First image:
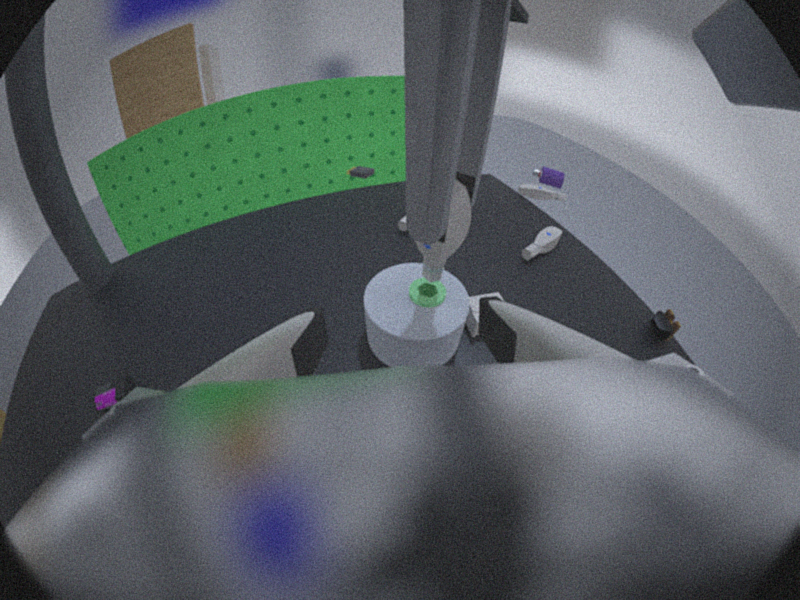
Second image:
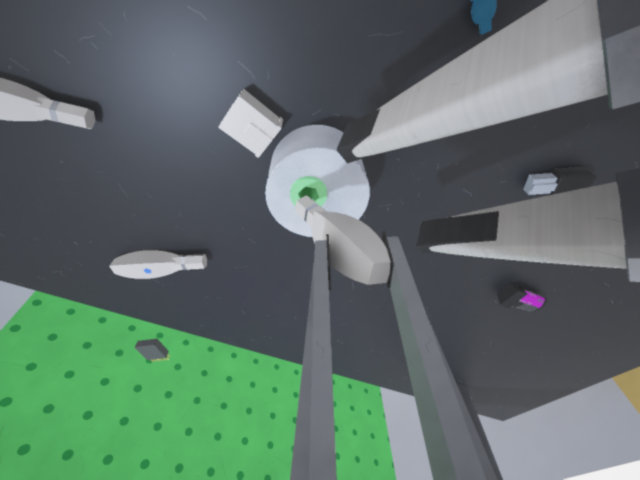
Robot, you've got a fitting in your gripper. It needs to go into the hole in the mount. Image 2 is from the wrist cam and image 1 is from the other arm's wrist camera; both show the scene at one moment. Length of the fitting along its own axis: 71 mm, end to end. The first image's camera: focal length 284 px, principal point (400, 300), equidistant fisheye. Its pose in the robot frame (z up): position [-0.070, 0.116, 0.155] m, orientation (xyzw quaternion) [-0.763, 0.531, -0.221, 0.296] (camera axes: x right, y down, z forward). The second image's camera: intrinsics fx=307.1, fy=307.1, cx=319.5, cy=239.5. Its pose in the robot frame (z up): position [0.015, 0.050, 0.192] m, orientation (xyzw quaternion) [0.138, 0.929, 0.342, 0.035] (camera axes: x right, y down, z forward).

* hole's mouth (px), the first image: (427, 289)
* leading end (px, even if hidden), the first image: (432, 273)
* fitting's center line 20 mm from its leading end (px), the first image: (435, 257)
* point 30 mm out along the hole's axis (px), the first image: (433, 246)
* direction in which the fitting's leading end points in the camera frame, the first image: [0.04, 0.31, 0.95]
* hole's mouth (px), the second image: (308, 195)
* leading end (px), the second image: (304, 205)
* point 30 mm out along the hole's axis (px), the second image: (308, 228)
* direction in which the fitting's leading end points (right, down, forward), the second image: [-0.41, -0.41, 0.81]
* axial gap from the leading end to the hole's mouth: 10.8 mm
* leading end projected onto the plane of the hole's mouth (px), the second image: (304, 194)
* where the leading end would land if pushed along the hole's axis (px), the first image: (430, 287)
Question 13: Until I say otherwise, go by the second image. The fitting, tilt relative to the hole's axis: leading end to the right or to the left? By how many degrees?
left, 22°
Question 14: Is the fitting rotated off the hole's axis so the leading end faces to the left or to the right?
left
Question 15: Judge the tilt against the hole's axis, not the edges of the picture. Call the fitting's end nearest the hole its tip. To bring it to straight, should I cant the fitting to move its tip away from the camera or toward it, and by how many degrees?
Tip toward the camera, 14°
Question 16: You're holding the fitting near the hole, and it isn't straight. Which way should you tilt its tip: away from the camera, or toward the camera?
toward
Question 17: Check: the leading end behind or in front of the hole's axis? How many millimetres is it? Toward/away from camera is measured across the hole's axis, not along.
in front, 0.3 mm
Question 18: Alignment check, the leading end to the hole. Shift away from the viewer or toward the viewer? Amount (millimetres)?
away, 0.3 mm
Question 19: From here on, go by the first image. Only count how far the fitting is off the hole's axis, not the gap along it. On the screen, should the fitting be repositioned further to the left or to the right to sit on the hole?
It should be repositioned further to the left.
